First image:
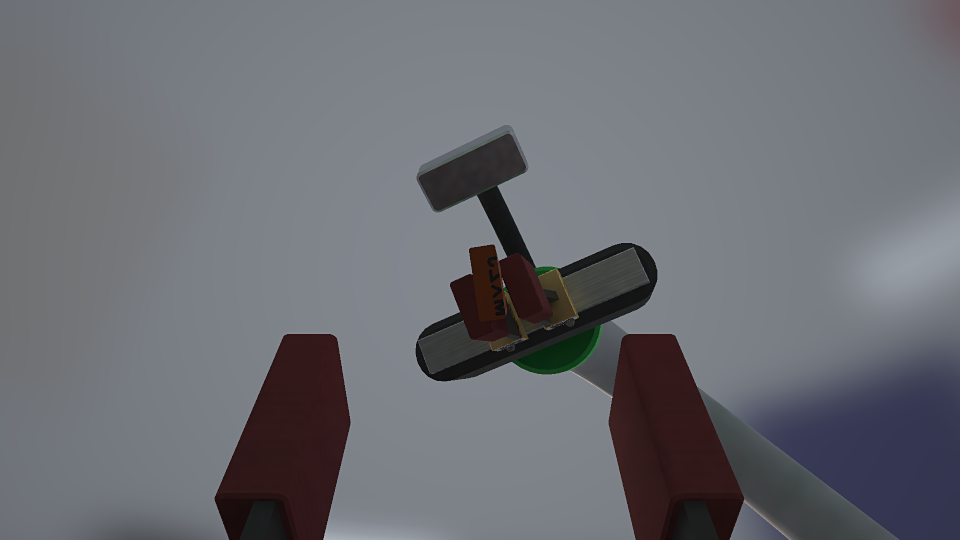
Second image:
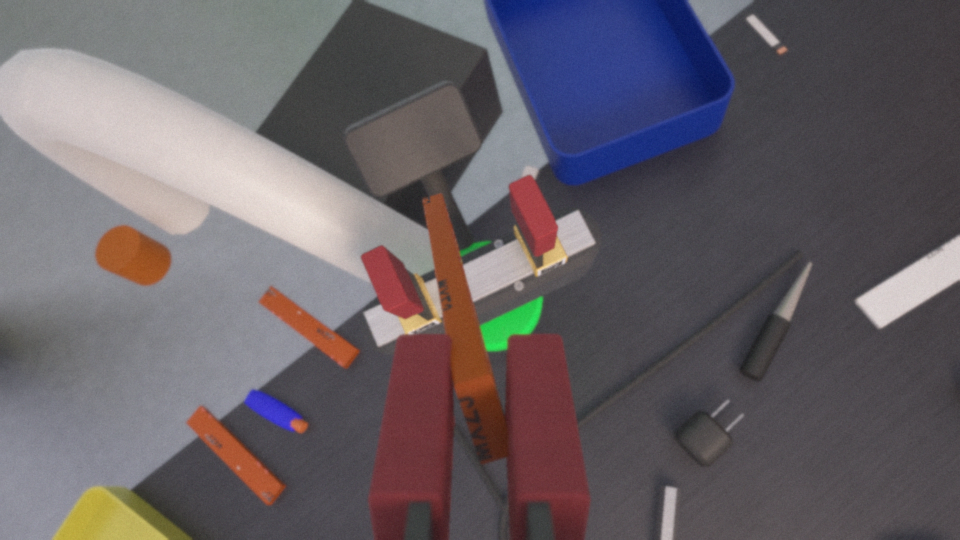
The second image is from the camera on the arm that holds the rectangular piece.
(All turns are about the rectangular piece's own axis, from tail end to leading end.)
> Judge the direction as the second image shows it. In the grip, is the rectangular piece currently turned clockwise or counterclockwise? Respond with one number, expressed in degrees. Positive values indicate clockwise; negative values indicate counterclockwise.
-14.7
